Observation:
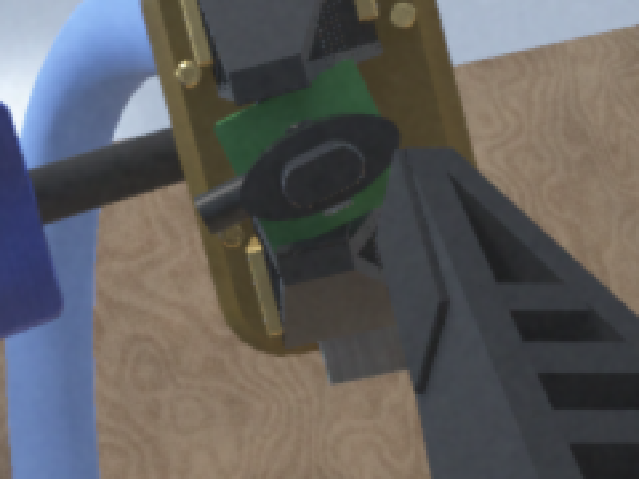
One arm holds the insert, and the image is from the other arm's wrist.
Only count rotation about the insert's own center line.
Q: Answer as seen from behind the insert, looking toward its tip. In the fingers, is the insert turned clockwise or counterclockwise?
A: Clockwise
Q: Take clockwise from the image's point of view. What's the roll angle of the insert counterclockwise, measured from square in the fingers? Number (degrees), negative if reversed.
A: 11.7
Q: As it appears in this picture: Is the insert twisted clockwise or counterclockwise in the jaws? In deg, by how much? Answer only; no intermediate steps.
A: 11.7° counterclockwise
